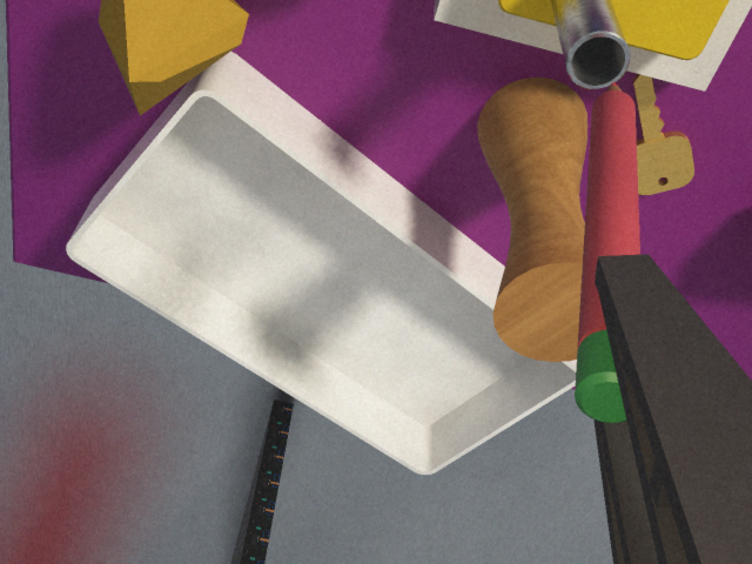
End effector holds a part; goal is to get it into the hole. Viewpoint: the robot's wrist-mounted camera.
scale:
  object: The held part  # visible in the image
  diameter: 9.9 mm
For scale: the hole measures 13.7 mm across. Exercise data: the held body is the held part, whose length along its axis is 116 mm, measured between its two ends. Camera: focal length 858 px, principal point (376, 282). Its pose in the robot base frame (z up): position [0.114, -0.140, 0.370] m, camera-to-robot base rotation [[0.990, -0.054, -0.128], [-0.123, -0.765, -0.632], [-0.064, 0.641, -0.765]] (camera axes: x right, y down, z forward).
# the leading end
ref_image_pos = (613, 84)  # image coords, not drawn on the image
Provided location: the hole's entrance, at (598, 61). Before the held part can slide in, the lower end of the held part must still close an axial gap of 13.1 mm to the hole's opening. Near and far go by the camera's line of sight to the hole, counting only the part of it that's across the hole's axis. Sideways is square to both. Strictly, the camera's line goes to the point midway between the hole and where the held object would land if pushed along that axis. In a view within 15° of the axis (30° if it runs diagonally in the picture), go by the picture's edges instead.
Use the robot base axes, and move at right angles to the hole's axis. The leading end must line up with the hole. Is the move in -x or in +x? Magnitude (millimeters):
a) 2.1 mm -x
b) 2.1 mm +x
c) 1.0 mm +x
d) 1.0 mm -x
a

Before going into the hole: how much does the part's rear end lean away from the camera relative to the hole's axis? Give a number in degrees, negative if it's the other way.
-7

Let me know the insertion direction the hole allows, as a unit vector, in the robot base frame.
[0.00, 0.00, -1.00]

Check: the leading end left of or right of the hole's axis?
right

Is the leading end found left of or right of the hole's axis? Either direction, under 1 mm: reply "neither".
right
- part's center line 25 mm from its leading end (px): (613, 127)
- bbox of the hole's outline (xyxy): [571, 37, 625, 85]
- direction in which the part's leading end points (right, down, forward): [0.22, -0.57, 0.79]
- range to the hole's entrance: 23.8 cm
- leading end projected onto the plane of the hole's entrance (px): (606, 60)
